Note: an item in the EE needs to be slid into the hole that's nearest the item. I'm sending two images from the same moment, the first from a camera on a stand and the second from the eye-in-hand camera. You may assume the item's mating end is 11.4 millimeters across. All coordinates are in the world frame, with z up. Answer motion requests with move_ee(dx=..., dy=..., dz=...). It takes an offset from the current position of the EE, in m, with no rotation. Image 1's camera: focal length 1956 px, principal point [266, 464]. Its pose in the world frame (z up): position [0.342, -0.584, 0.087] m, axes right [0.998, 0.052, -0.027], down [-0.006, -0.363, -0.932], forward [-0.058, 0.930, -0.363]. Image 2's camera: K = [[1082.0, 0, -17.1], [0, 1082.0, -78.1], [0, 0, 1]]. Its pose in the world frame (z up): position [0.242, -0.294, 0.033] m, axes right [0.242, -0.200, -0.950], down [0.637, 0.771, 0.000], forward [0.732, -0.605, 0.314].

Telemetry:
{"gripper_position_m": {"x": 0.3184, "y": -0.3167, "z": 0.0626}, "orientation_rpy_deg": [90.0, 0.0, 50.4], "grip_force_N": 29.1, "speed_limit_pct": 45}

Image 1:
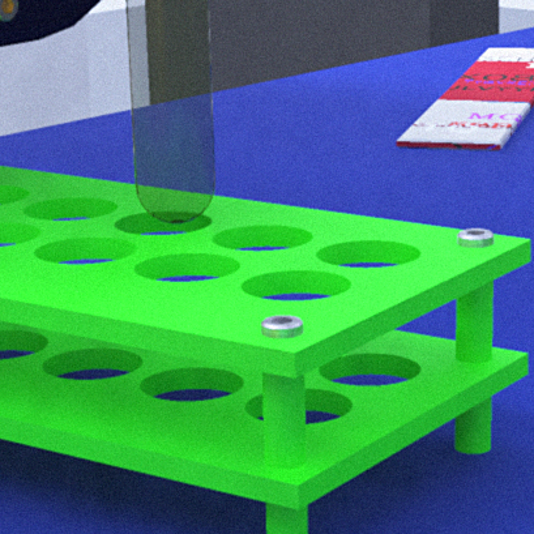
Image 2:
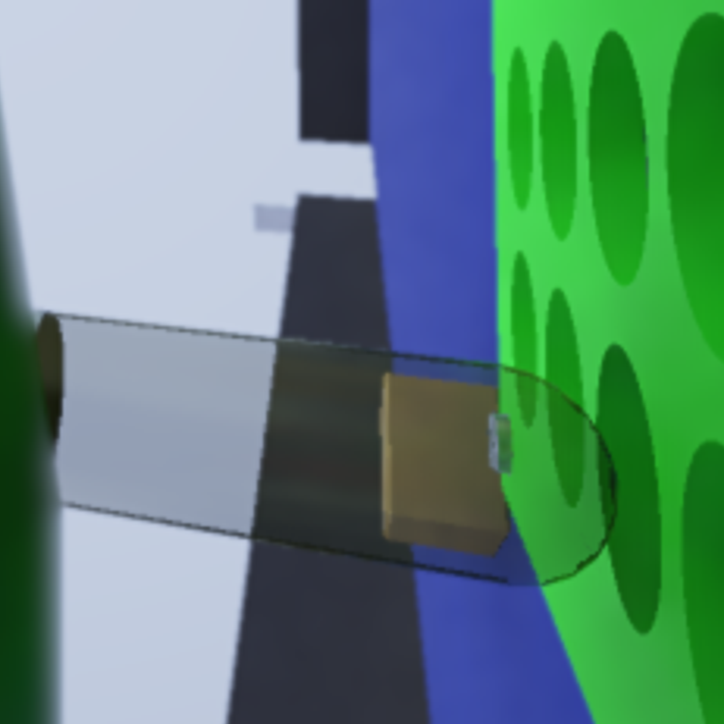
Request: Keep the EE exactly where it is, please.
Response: move_ee(dx=0.0000, dy=0.0000, dz=0.0000)
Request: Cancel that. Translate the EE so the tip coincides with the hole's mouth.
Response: move_ee(dx=-0.0020, dy=0.0002, dz=-0.0002)
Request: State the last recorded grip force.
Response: 29.1 N
